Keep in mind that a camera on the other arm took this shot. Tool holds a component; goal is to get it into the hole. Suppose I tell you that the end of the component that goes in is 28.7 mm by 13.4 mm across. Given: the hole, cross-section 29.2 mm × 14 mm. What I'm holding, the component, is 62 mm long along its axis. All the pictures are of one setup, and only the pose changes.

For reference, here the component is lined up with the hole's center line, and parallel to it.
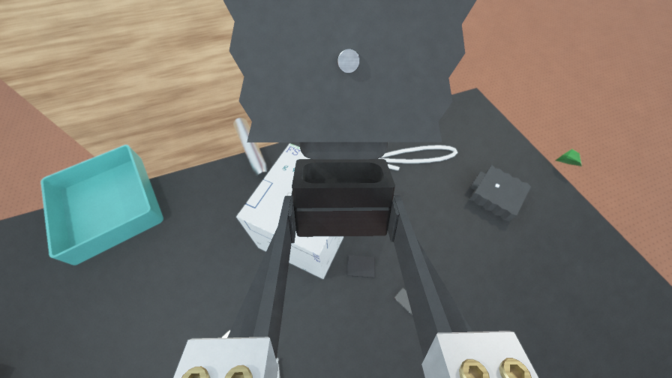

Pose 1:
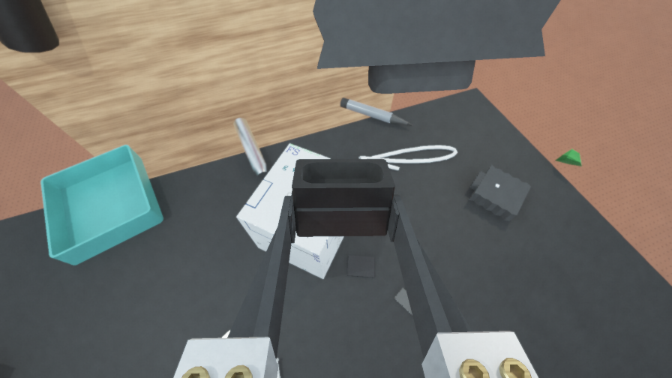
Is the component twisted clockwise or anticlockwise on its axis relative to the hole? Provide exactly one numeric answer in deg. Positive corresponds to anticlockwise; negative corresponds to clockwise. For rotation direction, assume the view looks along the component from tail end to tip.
1
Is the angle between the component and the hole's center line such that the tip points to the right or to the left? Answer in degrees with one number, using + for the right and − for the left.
5
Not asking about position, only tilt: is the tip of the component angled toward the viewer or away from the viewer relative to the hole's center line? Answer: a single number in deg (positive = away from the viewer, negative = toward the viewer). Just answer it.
-7
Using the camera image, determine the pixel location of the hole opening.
(342, 172)

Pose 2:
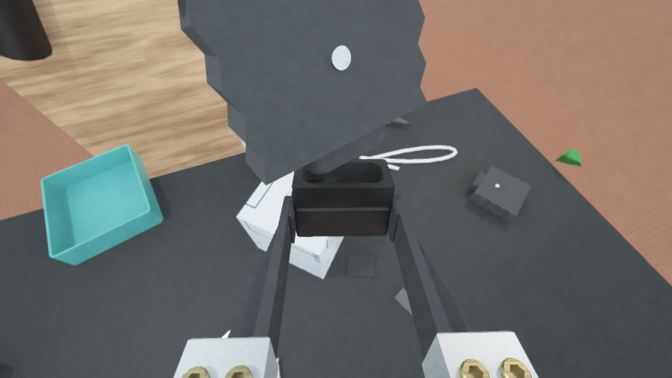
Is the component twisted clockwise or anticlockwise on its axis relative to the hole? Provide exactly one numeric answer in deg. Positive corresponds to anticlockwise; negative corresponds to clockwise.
31
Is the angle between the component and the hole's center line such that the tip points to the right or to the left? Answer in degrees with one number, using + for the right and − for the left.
14
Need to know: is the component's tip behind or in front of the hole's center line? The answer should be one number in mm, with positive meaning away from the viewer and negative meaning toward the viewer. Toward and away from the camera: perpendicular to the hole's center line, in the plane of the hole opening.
-2
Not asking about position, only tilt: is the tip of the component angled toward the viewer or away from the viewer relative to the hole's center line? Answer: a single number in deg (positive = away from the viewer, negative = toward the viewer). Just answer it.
1
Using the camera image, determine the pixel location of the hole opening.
(342, 172)

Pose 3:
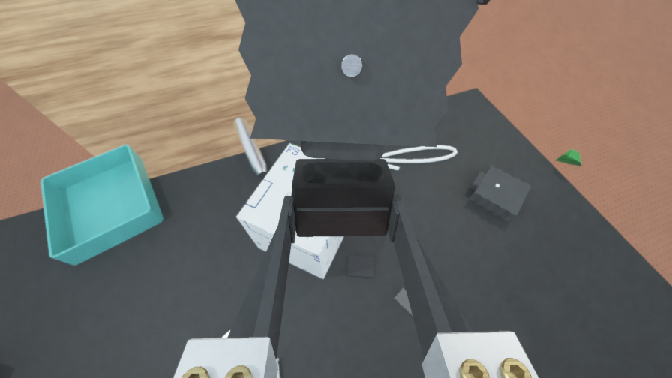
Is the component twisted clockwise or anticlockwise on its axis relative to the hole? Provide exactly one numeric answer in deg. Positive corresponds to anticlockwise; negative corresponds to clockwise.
-1
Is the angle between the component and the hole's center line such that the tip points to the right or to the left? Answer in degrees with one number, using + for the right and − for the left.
-3
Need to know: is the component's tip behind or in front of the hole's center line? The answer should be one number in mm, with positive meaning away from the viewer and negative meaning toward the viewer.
3
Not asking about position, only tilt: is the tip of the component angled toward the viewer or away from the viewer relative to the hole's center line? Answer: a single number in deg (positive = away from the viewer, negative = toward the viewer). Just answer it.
-1
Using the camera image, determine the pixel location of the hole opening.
(342, 172)

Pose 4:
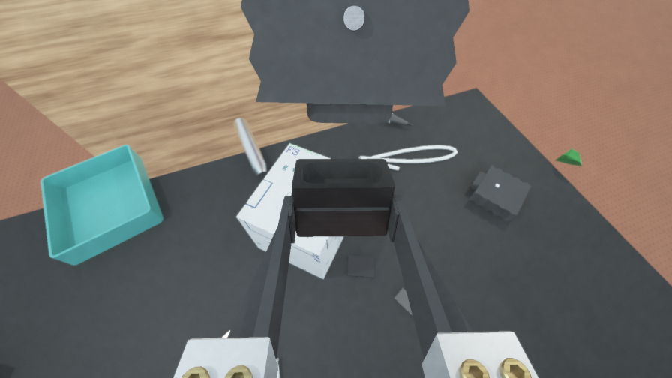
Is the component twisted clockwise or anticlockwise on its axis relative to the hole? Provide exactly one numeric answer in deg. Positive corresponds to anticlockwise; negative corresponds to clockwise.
-3
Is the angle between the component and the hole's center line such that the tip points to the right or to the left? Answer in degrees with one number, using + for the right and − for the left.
0
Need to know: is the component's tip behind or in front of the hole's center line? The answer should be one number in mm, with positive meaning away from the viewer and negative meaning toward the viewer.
9
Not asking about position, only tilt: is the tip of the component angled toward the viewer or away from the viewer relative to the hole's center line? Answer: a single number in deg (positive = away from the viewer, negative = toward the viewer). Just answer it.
0
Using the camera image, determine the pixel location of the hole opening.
(342, 172)

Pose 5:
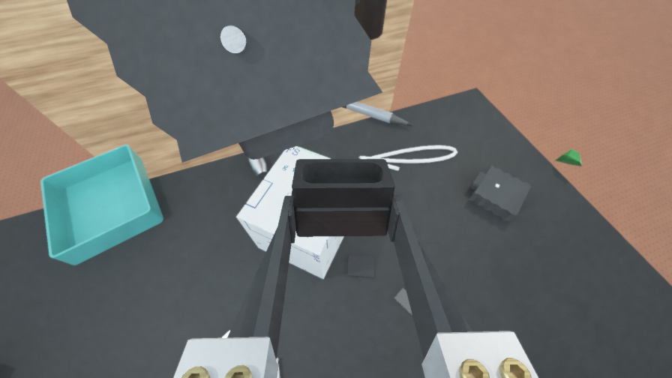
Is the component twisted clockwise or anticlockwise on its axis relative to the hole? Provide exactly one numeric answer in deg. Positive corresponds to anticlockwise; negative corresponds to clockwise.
2
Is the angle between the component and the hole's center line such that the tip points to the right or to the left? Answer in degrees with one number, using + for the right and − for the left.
19
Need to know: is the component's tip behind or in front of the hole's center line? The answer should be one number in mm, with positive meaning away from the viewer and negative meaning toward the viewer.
-5
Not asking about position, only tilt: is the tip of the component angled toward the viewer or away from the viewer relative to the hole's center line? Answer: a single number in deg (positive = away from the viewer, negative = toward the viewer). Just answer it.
-2
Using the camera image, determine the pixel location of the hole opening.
(342, 172)

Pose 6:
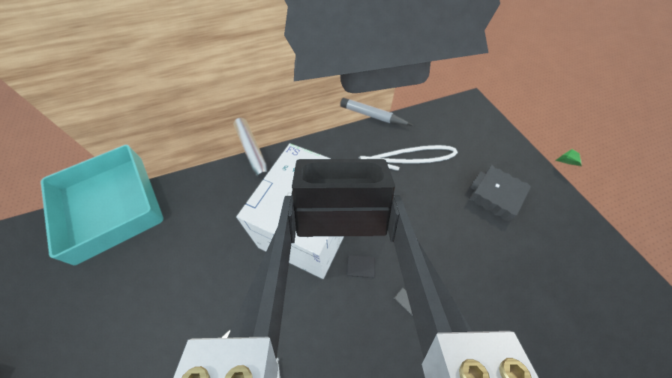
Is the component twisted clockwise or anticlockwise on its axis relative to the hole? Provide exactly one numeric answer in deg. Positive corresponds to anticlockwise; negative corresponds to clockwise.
4
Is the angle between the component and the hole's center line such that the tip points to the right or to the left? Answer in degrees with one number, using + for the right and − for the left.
6
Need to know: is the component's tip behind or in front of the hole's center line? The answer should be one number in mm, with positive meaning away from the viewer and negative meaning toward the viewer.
14
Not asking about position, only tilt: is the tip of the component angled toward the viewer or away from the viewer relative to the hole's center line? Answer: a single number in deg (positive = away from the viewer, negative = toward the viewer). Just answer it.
6
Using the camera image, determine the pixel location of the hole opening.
(342, 172)

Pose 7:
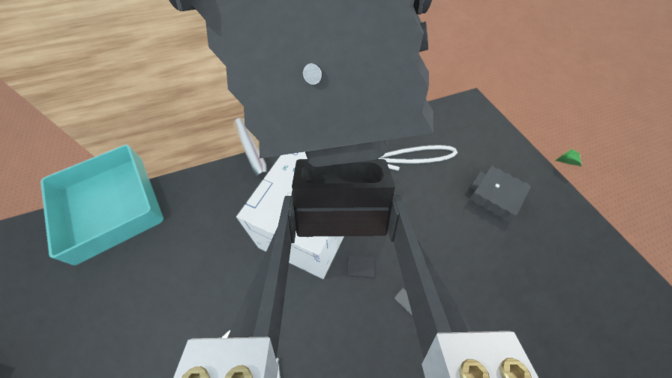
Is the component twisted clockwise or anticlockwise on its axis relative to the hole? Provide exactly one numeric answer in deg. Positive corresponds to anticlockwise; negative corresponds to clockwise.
-18
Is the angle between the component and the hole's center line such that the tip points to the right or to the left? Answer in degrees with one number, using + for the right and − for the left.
17
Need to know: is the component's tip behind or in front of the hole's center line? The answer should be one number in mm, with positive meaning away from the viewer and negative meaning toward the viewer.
2
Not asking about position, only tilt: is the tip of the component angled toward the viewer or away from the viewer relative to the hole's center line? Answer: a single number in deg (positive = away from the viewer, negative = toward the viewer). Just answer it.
-4
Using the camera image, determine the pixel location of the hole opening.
(342, 172)
